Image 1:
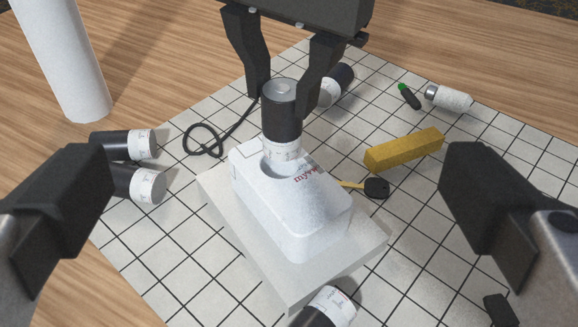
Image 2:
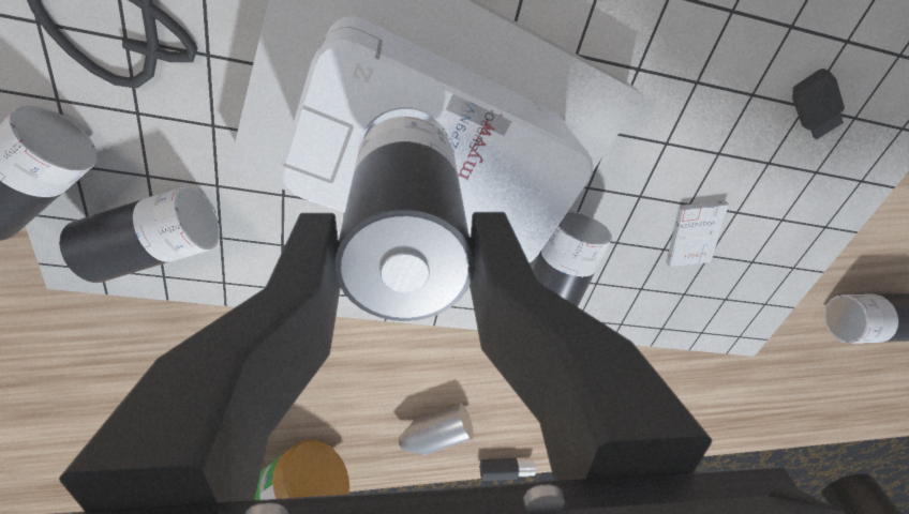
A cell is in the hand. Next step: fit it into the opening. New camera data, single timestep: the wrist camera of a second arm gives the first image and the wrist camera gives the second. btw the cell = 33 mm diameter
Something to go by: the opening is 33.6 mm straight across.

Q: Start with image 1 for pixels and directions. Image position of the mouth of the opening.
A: (279, 163)
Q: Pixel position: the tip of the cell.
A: (281, 148)
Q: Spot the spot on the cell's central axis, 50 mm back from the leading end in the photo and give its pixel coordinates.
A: (282, 101)
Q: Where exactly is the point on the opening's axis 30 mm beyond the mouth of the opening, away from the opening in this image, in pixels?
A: (280, 138)
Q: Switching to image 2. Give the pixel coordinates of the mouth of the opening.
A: (406, 154)
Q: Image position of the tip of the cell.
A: (406, 163)
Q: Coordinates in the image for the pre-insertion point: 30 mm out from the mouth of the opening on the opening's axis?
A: (407, 193)
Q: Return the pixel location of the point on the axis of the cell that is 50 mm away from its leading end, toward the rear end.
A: (405, 244)
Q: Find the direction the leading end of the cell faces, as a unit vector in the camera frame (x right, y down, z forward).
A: [-0.08, -0.58, 0.81]
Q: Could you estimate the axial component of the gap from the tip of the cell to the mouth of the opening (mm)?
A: 15.3 mm
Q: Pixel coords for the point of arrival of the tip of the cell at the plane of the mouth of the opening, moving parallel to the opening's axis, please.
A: (406, 145)
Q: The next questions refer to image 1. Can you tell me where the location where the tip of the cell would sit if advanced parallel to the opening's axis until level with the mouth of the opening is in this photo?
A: (281, 160)
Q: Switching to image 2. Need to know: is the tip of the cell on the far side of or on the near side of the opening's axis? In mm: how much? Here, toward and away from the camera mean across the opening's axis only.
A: Near side, 3.7 mm
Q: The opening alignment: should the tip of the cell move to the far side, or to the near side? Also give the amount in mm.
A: Far side, 3.7 mm
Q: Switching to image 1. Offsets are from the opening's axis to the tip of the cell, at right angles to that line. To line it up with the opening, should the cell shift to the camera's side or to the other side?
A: the camera's side
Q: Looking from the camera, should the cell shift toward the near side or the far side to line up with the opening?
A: Near side
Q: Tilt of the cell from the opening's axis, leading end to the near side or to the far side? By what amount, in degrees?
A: Near side, 1 degree
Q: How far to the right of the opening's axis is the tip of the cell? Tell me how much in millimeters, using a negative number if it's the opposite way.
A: 1.8
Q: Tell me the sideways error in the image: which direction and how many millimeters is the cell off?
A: Right, 1.8 mm
